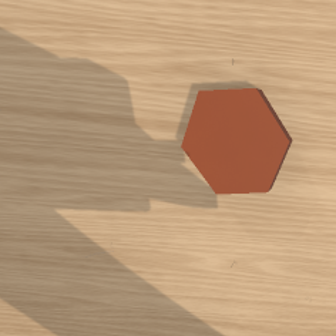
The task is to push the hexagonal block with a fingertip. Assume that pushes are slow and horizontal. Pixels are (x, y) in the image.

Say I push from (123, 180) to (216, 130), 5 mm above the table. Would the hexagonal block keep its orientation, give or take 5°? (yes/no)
no

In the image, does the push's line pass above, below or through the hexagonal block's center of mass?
Above it

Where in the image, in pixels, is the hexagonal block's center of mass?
(238, 143)

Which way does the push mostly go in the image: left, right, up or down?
right
